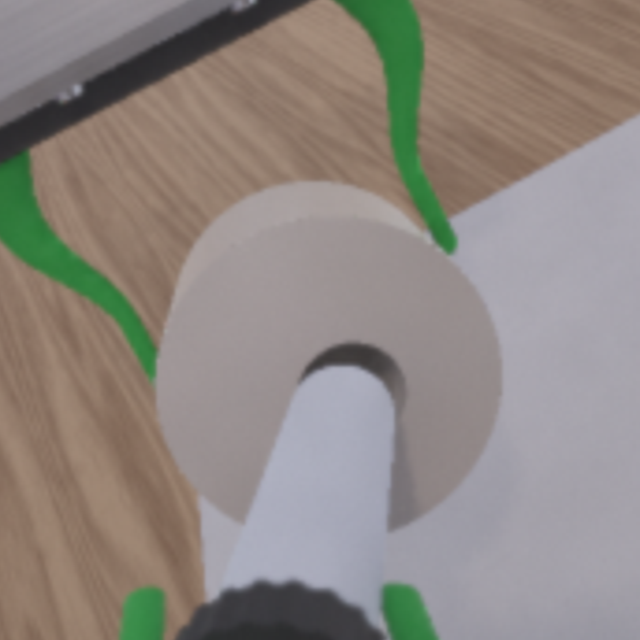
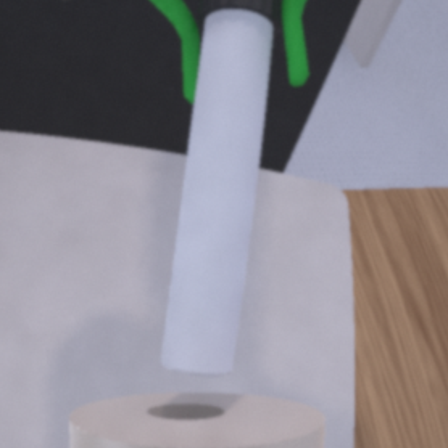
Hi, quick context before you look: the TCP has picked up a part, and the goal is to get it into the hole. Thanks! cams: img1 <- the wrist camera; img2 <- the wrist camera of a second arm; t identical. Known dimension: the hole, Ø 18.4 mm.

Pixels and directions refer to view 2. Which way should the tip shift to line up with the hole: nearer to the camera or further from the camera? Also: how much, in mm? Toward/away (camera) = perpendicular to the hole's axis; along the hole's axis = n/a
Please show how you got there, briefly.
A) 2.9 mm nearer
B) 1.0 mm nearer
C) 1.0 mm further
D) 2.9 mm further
View 2: tip at [195, 369], hole at [186, 411]
View 1: tip at [342, 413], hole at [351, 395]
Let g be the gap along the axis, d the offset away from view 2's camera, and s the offset to the right in view 2
s ≈ 2.2 mm
In view 2 it looks 9.6 mm out along the axis: 0.98 g + 0.21 d = 9.6
In view 1 it looks 2.3 mm out along the axis: 0.3 g + 0.95 d + 0.11 s = 2.3
Solving: g = 10.0 mm, d = -1.0 mm
Answer: C
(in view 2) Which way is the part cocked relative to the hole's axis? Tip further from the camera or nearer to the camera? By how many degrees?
Further, 4°
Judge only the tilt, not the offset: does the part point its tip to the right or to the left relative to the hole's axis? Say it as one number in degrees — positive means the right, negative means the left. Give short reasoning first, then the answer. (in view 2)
Tip at [195, 369]
50 mm back along its center line: [224, 153]
If it were straight, that would be at [195, 155]
The difference has a component of 27.8 px to the right
At about 4.33 px/mm, that's 27.8 / 4.33 = 6.4 mm
Its tail end leans asin(6.4 / 50) = 7° that way, so its tip points to the left
Answer: -7
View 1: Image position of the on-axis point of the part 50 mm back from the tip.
[315, 536]
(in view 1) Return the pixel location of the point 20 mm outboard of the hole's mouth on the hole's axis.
[364, 433]
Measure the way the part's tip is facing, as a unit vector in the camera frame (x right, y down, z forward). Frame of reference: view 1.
[0.16, 0.01, 0.99]
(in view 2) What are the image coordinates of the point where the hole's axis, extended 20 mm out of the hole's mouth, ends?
[186, 325]
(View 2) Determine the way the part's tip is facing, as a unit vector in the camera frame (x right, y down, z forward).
[-0.13, 0.99, 0.08]
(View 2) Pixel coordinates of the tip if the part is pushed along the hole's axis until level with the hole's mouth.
[195, 412]
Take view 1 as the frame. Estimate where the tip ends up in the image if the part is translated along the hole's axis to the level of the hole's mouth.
[337, 395]
